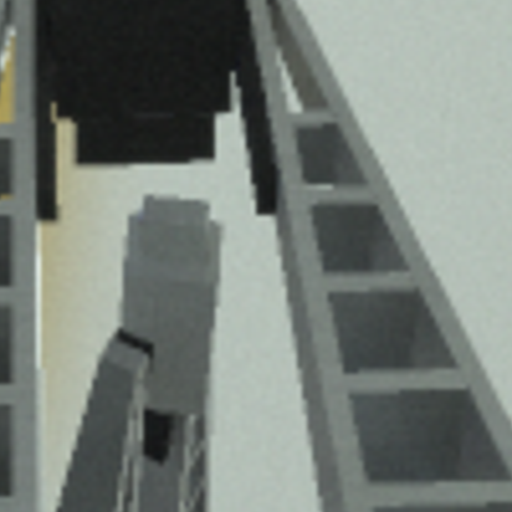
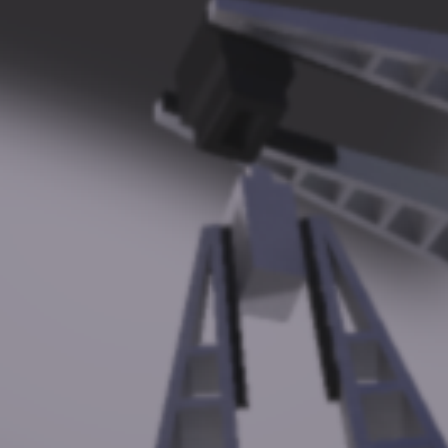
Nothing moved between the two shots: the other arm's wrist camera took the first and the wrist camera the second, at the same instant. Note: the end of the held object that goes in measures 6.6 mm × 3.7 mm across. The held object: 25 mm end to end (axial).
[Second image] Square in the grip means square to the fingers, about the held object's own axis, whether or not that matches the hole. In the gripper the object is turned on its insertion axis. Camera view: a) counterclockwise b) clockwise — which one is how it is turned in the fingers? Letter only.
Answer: b
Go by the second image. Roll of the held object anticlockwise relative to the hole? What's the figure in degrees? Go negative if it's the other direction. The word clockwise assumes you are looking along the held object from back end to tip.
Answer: 8
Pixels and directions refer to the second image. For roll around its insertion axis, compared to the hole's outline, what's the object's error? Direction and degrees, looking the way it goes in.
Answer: Counterclockwise 8°
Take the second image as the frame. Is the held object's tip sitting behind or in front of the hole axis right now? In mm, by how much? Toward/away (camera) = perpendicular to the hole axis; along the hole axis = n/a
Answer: Behind, 4 mm
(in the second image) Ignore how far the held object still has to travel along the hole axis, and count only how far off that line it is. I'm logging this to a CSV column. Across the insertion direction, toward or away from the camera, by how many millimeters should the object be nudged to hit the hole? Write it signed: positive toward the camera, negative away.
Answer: 4
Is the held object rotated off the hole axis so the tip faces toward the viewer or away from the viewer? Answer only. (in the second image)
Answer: Away
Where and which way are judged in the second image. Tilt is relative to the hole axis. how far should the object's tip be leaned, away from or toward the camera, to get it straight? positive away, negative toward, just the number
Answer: -4°
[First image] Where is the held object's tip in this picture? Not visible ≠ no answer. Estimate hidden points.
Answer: (175, 211)
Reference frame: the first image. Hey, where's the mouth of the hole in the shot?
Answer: (142, 131)
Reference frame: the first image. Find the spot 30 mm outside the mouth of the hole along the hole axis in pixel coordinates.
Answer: (148, 348)
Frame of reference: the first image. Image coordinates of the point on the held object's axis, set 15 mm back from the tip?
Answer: (168, 314)
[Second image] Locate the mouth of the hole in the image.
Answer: (242, 130)
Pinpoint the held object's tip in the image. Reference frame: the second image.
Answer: (253, 182)
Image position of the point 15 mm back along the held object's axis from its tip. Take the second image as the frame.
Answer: (263, 246)
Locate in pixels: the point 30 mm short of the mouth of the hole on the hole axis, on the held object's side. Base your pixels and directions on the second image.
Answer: (264, 267)
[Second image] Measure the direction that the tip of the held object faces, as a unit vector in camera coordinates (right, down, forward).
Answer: [-0.03, -0.58, 0.81]
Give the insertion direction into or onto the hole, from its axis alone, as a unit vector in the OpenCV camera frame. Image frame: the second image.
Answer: [-0.05, -0.64, 0.77]
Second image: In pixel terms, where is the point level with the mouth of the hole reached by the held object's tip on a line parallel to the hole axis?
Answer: (247, 147)
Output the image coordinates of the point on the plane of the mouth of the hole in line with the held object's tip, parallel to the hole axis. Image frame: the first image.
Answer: (174, 147)
